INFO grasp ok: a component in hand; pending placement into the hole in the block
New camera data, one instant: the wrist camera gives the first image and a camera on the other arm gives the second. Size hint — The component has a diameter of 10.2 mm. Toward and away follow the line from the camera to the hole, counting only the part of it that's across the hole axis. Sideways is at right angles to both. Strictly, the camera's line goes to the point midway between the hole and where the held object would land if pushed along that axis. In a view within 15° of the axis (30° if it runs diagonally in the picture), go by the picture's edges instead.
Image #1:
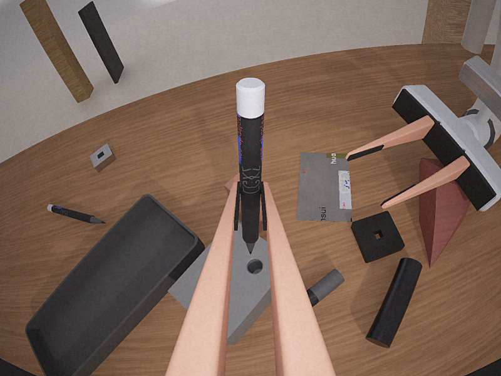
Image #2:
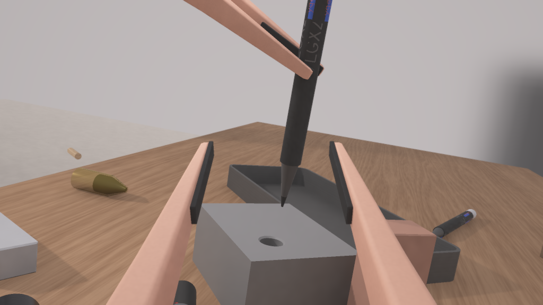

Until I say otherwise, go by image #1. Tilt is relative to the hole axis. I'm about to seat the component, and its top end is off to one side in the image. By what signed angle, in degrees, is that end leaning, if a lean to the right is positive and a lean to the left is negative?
10.7°
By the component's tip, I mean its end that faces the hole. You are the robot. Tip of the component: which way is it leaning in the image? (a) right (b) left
b
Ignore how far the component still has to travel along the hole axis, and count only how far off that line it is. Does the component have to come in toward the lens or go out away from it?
in
